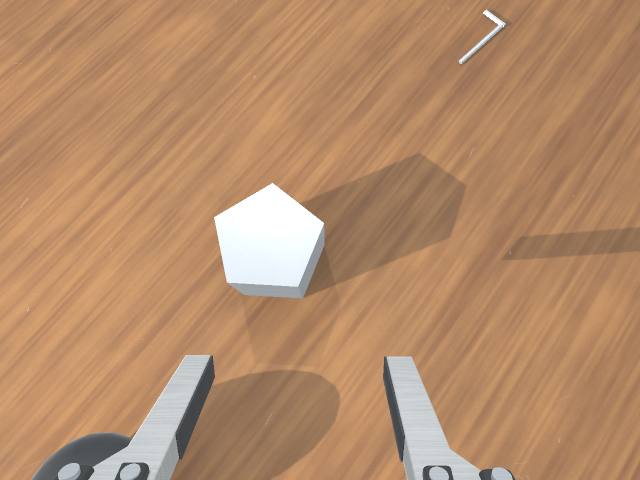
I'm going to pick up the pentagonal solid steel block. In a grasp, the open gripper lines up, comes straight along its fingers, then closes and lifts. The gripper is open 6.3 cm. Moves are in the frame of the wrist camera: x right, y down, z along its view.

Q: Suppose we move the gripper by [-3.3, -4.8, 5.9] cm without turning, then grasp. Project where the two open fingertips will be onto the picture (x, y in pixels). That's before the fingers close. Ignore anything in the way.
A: [181, 238] and [302, 238]

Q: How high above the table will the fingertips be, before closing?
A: 3.2 cm

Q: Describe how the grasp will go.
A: A finger hits the pentagonal solid steel block on the way in.

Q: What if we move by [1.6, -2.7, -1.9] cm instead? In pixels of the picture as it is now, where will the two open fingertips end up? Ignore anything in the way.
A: [246, 302] and [441, 303]

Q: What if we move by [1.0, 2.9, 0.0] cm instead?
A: [240, 443] and [410, 444]
